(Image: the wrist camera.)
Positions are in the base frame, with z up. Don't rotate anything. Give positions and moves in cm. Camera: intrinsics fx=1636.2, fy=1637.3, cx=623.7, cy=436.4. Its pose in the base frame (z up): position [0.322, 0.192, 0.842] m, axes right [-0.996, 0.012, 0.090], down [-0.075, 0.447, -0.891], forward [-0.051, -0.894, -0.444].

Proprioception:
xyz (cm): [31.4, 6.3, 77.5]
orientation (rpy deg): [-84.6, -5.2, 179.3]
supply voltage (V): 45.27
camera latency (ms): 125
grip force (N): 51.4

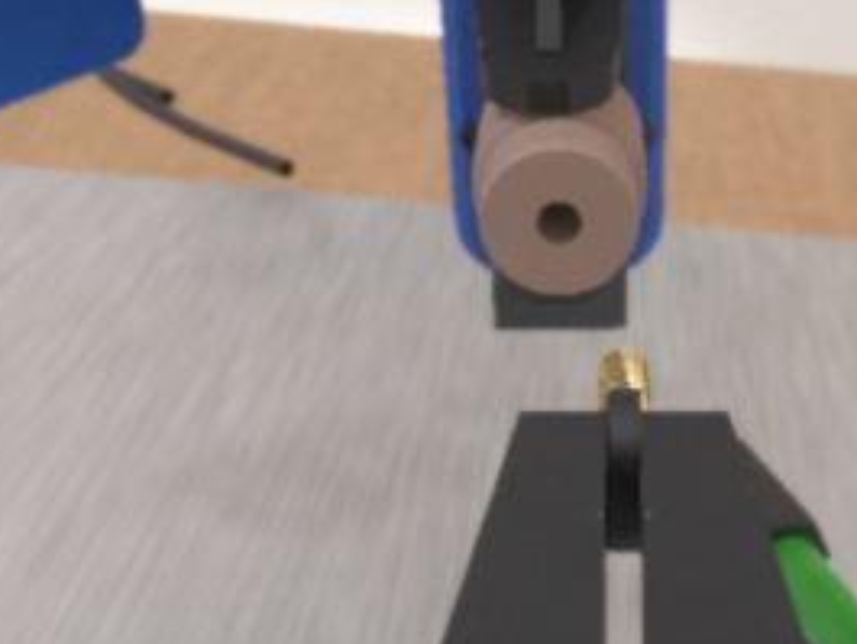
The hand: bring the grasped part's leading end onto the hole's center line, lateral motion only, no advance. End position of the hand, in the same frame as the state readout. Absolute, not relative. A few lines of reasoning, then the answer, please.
Now at [31.4, 6.3, 77.5]
Move by [0.7, 0.0, -0.3]
x: 31.4 + 0.7 = 32.1
y: 6.3 + 0.0 = 6.3
z: 77.5 - 0.3 = 77.2
Final answer: [32.1, 6.3, 77.2]
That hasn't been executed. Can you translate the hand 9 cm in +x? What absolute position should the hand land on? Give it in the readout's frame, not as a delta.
[40.4, 6.3, 77.5]
